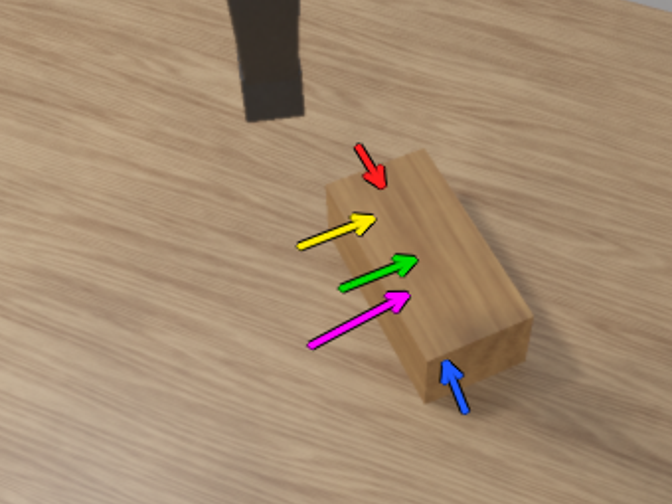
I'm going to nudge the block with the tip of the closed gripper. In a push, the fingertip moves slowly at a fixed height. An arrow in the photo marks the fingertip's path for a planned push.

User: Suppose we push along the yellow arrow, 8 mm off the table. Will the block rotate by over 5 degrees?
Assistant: Yes
